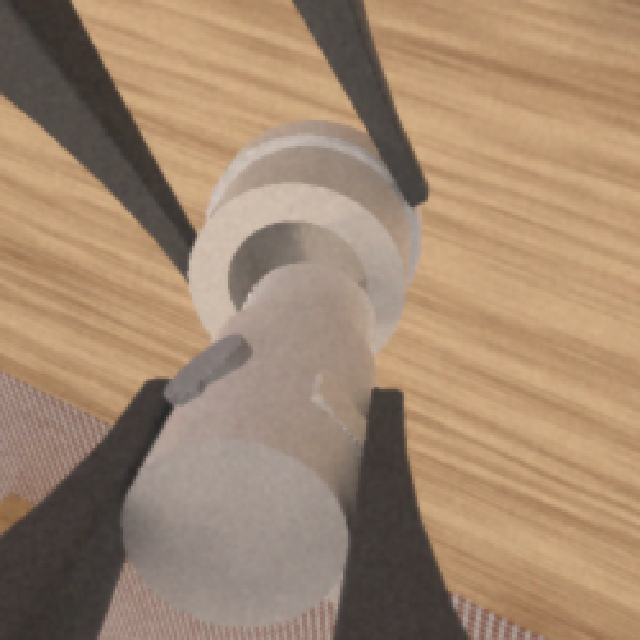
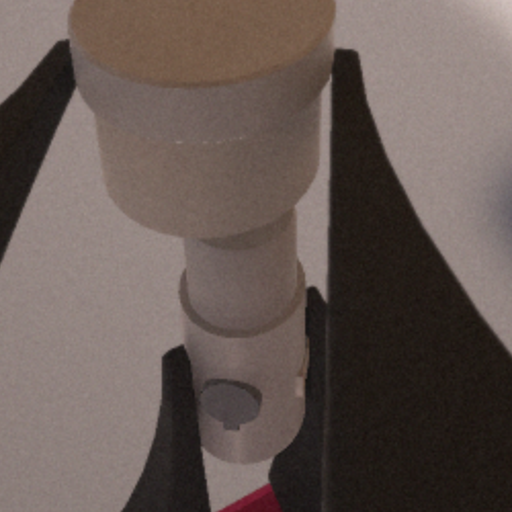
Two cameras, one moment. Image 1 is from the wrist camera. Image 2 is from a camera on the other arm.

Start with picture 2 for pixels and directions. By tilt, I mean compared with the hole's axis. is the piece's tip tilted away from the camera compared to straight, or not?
yes
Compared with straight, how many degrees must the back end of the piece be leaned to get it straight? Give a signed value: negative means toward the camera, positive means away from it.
+3°
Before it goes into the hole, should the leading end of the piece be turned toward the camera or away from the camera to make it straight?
toward
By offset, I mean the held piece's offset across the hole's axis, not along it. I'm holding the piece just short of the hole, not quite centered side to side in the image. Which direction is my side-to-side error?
Rightward.
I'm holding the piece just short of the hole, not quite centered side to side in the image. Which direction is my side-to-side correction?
Leftward.
